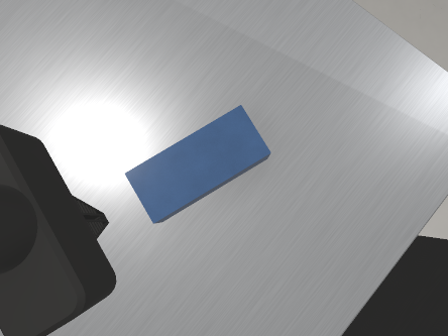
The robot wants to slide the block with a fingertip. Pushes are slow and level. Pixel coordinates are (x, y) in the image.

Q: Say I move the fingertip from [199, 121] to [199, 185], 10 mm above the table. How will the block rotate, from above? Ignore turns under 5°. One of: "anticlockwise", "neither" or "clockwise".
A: neither
